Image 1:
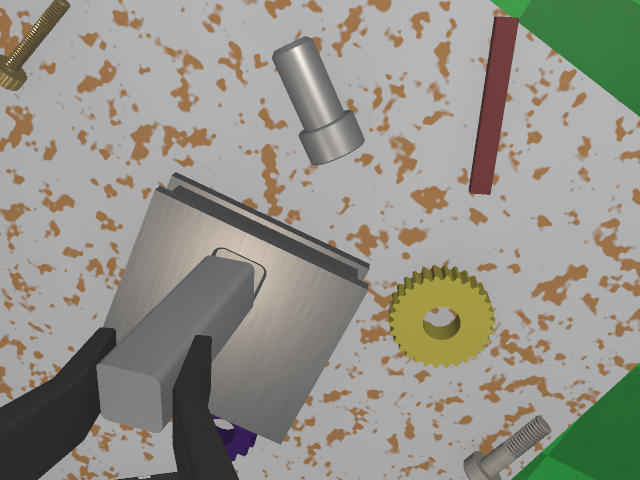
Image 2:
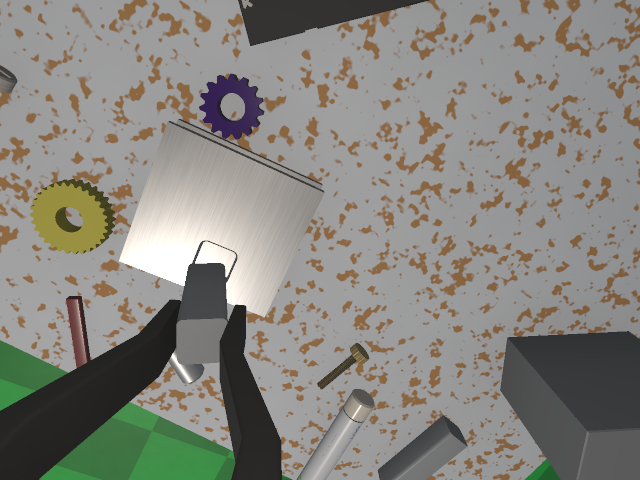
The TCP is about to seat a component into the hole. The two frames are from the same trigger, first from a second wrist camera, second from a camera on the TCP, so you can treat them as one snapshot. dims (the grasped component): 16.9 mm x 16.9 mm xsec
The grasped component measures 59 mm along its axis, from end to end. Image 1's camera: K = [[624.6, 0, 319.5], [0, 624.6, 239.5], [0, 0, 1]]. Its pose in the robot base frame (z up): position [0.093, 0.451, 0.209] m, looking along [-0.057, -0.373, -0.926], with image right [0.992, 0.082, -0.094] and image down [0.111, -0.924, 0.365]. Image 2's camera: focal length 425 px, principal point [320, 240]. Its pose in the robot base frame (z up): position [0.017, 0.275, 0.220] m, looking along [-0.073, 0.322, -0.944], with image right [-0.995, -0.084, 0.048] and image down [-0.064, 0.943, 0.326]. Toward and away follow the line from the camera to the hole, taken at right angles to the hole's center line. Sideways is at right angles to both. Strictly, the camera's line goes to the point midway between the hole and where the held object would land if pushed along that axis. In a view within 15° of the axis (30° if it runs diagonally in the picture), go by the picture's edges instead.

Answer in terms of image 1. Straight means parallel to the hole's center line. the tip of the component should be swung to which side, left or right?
left
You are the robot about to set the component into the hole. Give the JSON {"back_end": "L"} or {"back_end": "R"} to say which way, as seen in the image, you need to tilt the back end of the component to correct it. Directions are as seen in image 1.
{"back_end": "R"}
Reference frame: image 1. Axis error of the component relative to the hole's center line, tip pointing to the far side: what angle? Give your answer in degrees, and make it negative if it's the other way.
-7.6
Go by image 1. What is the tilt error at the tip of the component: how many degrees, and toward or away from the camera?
7.6° toward the camera
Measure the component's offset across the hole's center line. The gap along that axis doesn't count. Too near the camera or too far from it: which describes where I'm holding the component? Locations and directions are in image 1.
Too near the camera.
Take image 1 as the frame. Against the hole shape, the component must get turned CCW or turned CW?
CW
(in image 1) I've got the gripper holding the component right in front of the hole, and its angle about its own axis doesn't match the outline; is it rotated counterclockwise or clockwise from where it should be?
It's rotated 20.9° counterclockwise from where it should be.
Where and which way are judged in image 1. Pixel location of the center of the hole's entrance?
[232, 280]
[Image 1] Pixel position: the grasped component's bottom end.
[229, 282]
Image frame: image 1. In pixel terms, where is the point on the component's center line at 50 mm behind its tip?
[149, 375]
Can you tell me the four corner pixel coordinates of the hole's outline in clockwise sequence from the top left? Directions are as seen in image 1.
[217, 247], [266, 269], [246, 311], [199, 289]
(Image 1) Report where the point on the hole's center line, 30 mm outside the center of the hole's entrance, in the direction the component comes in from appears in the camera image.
[209, 323]
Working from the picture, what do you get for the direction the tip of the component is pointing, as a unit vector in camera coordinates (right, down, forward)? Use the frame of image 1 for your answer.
[0.27, -0.40, 0.87]
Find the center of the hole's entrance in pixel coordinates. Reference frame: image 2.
[214, 262]
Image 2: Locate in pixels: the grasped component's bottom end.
[206, 280]
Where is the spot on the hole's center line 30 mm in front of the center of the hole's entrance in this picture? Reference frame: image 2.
[200, 289]
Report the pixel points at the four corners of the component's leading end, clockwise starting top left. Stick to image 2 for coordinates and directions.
[187, 263], [225, 263], [224, 296], [188, 297]
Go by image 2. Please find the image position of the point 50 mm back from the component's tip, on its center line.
[203, 329]
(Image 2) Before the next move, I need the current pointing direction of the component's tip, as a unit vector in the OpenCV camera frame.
[-0.23, -0.27, 0.94]
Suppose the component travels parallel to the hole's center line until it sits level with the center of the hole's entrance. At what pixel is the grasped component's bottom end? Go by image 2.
[211, 271]
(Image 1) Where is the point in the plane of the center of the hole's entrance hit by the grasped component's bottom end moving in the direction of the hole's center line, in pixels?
[236, 268]
